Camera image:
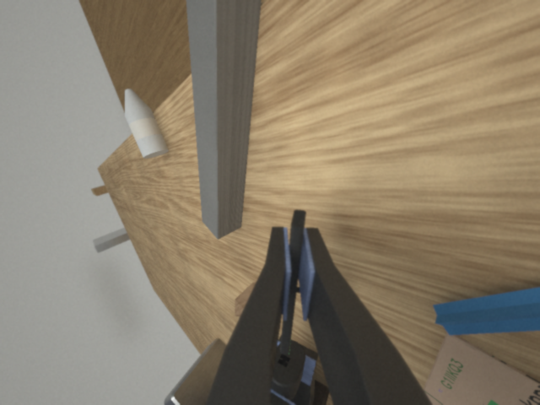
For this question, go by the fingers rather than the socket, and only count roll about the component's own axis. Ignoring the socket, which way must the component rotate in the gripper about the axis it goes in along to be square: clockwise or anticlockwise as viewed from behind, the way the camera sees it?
anticlockwise

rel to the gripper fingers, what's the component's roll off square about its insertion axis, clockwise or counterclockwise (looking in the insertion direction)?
clockwise

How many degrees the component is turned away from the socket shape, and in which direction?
16.1° counterclockwise

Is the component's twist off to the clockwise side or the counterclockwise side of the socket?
counterclockwise
